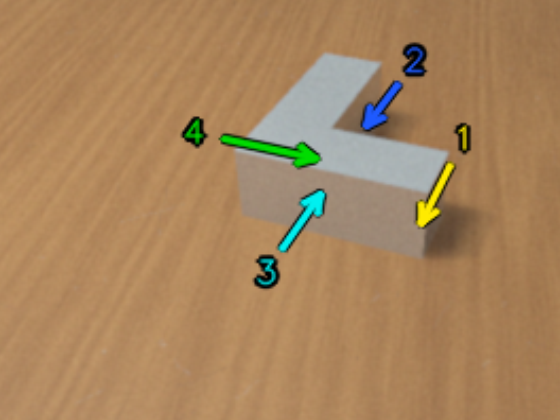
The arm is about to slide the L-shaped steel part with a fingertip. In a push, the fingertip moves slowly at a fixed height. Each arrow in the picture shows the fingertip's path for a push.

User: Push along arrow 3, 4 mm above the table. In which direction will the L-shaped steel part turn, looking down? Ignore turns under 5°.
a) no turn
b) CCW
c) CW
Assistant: a
